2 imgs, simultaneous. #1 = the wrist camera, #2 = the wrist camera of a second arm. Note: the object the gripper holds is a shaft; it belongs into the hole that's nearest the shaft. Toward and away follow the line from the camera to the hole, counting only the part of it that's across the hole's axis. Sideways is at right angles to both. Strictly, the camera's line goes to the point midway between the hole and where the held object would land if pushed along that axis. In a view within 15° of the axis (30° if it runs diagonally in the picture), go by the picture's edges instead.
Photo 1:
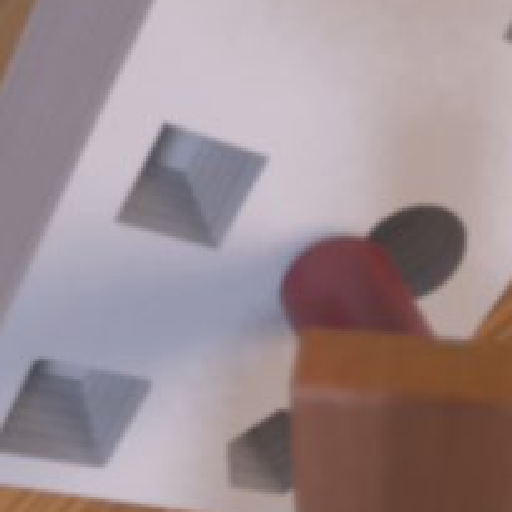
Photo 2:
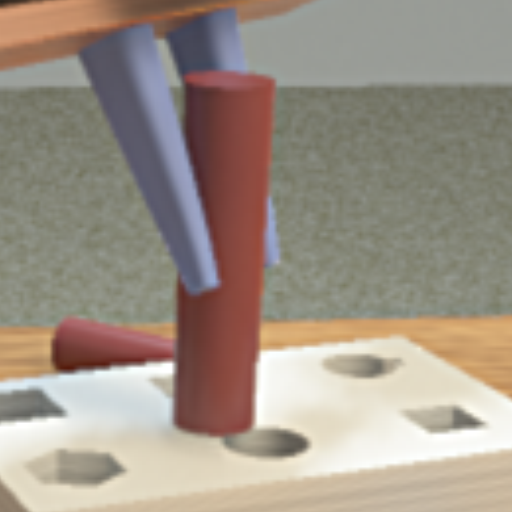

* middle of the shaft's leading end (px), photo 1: (335, 284)
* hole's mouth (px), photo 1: (411, 255)
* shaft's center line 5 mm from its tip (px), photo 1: (347, 306)
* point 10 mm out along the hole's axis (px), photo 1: (438, 297)
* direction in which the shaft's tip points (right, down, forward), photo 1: [-0.28, -0.60, 0.75]
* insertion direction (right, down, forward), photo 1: [-0.28, -0.60, 0.75]
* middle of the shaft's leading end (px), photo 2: (213, 421)
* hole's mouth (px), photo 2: (266, 442)
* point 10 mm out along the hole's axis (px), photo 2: (269, 392)
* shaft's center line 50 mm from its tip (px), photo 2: (225, 160)
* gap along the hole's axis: 1.7 mm
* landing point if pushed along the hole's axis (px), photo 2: (212, 429)
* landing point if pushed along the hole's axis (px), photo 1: (331, 277)

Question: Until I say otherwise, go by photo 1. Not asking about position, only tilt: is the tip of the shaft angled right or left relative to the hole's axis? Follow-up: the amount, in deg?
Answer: 0 deg

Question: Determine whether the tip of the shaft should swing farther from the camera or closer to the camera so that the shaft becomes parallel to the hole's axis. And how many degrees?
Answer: 0 deg

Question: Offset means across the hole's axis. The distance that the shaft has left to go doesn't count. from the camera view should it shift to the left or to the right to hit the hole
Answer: to the right

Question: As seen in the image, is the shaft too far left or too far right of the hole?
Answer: Too far left

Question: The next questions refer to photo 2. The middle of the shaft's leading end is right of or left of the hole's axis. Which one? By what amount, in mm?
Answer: left, 10.5 mm
